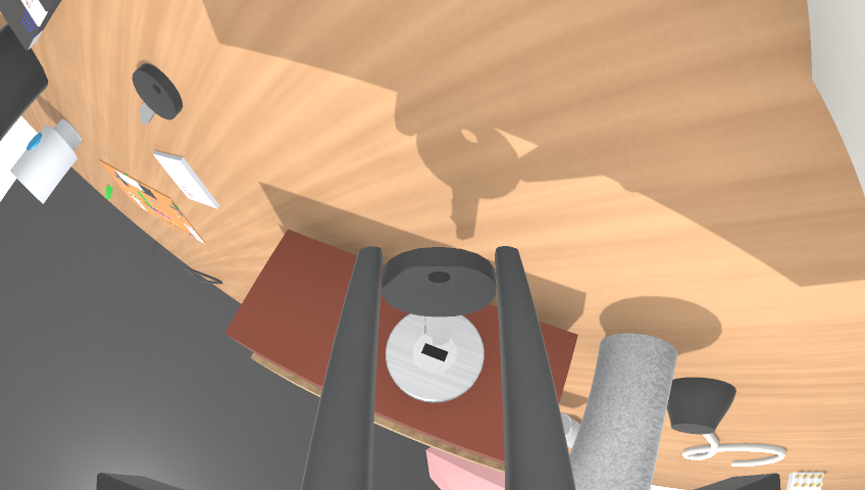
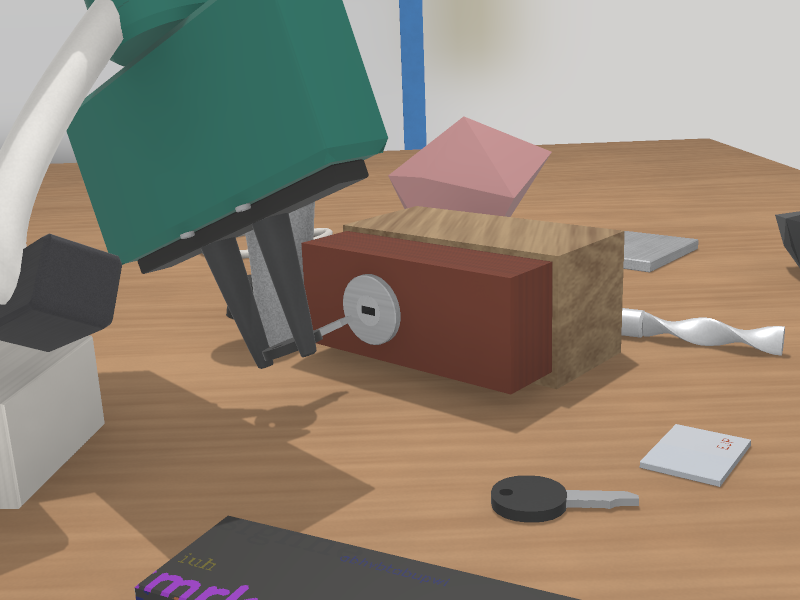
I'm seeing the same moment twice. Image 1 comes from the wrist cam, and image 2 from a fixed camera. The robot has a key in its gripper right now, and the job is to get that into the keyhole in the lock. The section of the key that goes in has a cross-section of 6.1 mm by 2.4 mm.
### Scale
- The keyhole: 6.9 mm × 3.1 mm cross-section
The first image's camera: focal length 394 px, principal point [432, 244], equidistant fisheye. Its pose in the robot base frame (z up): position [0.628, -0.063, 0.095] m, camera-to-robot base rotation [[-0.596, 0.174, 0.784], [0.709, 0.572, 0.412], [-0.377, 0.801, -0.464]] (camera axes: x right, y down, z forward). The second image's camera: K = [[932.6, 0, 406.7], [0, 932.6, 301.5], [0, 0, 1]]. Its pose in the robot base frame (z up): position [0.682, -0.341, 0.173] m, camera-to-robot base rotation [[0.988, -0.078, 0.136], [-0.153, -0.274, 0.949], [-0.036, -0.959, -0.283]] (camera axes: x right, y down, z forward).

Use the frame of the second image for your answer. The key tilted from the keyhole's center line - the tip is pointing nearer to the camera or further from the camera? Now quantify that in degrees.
nearer, 1°

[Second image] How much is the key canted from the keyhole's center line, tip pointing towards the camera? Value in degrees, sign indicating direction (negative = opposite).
1

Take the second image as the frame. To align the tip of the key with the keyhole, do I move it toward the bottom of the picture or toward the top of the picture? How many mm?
up, 0.4 mm

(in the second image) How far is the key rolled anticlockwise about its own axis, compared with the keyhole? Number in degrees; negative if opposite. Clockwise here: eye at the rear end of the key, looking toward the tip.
22

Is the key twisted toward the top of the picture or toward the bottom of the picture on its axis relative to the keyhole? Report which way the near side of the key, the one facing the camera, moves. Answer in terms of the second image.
up

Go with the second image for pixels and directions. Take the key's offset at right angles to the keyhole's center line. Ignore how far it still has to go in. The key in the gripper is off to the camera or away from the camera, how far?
Away from the camera, 0.6 mm.
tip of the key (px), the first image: [436, 341]
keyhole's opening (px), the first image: [434, 352]
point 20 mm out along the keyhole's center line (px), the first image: [433, 330]
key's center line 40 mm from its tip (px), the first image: [439, 257]
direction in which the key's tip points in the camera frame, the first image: [0.00, 0.56, 0.83]
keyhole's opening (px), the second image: [368, 310]
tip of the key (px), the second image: [350, 318]
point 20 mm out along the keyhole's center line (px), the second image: [331, 324]
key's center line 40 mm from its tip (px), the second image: [271, 354]
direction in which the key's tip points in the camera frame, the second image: [0.64, -0.30, 0.71]
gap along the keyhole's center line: 9.3 mm
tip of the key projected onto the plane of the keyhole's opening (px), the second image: [367, 312]
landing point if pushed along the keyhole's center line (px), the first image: [436, 350]
